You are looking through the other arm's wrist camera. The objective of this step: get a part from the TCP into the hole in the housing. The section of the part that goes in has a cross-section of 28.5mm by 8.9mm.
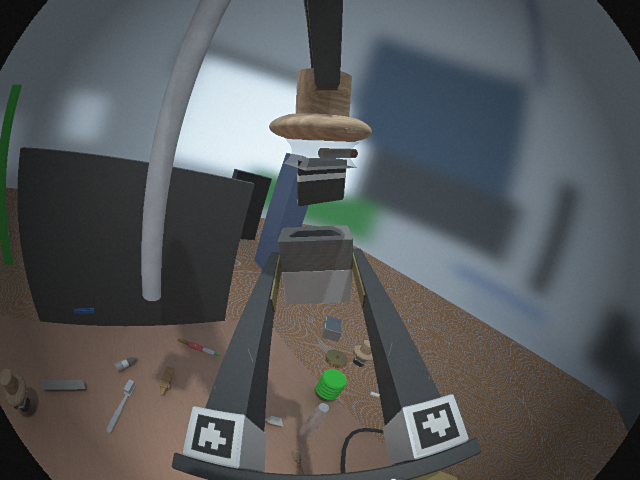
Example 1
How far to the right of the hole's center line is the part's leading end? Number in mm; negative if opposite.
2.3
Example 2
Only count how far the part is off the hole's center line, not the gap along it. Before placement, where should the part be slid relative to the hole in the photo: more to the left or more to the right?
It should be slid more to the left.
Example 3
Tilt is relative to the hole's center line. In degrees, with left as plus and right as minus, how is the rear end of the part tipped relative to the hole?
-4.4°
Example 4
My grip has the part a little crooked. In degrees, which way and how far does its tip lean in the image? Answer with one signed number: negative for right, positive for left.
4.4°
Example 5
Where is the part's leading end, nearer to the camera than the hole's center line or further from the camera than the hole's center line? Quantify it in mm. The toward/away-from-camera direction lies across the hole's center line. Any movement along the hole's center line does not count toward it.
nearer, 11.7 mm
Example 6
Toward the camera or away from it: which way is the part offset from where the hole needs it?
Toward
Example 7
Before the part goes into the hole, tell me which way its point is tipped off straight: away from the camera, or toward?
Away
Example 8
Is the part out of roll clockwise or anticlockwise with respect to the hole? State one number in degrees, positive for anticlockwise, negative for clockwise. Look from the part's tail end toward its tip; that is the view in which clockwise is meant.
30.8
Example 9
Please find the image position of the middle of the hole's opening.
(315, 232)
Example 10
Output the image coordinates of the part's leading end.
(318, 200)
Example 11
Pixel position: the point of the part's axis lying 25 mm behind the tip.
(320, 153)
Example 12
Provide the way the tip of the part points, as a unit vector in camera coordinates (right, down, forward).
[-0.06, 0.89, 0.46]
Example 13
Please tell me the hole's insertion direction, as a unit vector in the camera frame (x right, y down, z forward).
[0.02, 0.93, 0.38]
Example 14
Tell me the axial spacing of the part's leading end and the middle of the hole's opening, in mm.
22.5 mm
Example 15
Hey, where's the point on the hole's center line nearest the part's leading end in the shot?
(313, 196)
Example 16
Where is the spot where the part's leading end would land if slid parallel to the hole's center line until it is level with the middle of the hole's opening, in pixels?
(319, 239)
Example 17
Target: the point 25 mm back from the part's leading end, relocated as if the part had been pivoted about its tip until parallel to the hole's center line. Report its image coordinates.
(316, 153)
